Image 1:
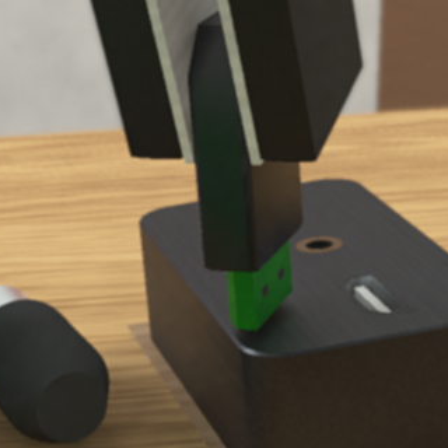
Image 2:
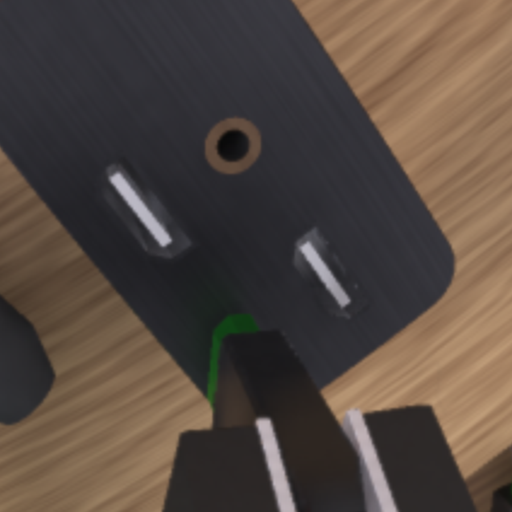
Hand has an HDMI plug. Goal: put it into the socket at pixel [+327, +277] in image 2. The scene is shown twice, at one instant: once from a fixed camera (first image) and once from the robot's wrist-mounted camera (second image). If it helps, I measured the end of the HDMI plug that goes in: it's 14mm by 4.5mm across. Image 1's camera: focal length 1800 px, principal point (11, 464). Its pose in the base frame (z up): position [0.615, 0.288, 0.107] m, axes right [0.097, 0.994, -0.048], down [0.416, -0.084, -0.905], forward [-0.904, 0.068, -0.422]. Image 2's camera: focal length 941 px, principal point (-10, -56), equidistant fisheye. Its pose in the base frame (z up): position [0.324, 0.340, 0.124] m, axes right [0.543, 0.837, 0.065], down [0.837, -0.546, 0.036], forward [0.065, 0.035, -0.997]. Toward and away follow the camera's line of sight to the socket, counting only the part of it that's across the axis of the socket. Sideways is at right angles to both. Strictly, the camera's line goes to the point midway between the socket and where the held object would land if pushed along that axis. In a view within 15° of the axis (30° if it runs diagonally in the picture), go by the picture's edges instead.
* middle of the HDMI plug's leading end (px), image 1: (259, 310)
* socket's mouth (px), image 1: (372, 294)
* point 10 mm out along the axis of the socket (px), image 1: (369, 225)
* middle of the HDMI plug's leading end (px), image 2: (227, 362)
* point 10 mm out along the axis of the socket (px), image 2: (355, 312)
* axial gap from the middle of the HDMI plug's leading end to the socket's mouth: 1.0 mm
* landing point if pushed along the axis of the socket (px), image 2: (225, 358)
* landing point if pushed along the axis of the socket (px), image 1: (259, 318)
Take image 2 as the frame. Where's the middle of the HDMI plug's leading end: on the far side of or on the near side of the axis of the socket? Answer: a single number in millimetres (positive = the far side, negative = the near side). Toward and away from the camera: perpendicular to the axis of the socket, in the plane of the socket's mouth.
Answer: 2.1
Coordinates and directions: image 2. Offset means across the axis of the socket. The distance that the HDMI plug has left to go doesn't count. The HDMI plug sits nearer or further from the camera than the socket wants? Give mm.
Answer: Further, 2.1 mm.
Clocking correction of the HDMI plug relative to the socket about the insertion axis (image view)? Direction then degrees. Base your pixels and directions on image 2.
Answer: CCW 37 deg
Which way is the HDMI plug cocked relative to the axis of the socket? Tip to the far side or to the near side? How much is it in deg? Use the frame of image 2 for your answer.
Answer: 0°
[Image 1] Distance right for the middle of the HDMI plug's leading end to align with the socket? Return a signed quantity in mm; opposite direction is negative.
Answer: 15.3
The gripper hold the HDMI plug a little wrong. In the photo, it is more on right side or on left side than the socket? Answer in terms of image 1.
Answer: Left side
